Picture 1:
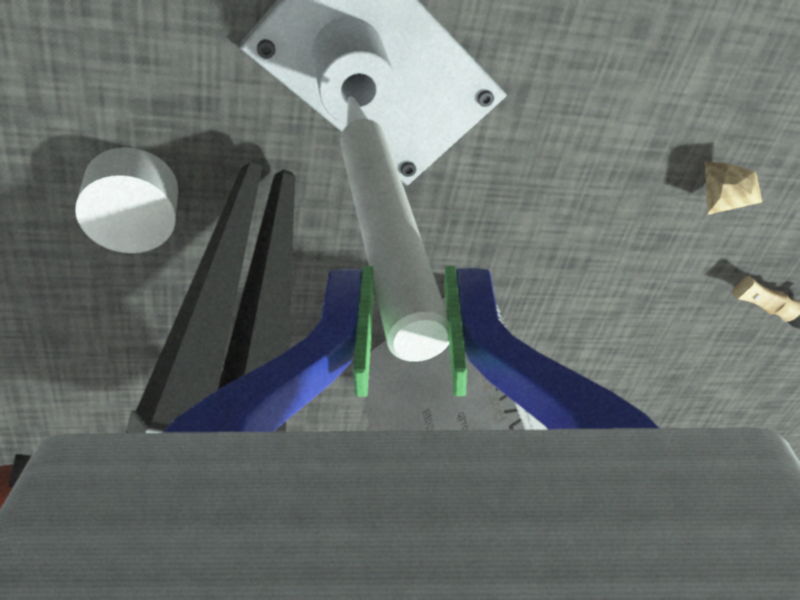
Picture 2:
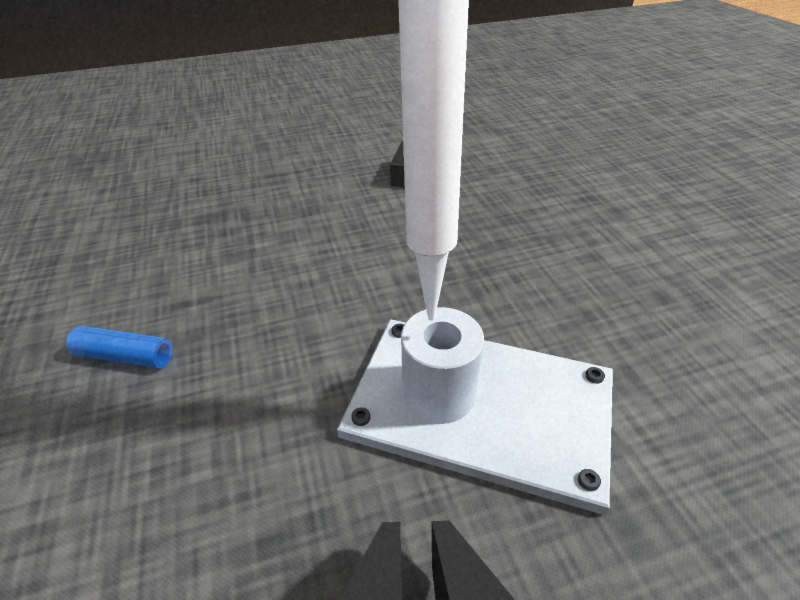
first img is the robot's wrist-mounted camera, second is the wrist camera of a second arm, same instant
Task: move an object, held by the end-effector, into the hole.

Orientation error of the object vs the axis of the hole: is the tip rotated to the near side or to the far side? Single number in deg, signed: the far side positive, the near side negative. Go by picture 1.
2.3
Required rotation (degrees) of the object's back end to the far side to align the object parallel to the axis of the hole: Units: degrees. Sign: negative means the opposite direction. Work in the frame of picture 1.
2.3
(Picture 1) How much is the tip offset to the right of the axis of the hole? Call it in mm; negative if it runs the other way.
-3
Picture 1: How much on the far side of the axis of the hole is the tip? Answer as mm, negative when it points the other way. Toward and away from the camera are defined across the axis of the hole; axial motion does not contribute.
-2
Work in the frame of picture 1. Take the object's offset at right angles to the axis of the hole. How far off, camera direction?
2 mm too close to the camera.
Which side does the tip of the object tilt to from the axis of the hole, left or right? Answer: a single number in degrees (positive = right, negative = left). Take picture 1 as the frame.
-0.6
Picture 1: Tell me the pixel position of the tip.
[350, 99]
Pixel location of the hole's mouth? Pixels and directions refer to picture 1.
[358, 90]
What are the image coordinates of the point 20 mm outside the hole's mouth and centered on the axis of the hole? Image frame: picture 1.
[368, 124]
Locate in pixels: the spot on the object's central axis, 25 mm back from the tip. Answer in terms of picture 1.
[362, 140]
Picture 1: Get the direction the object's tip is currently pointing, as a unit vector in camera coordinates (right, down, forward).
[-0.18, -0.63, 0.75]
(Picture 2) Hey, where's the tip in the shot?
[431, 318]
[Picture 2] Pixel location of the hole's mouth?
[442, 335]
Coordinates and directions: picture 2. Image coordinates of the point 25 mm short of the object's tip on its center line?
[431, 239]
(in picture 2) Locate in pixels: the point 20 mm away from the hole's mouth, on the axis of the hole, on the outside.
[445, 280]
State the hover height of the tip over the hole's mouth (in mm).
7 mm
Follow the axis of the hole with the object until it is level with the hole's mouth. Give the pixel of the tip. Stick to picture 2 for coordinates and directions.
[430, 336]
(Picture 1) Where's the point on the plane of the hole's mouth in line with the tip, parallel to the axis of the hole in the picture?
[347, 87]
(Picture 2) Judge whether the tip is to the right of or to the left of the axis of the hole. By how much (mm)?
left, 3 mm
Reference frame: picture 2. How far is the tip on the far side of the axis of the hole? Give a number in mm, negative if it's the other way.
-1
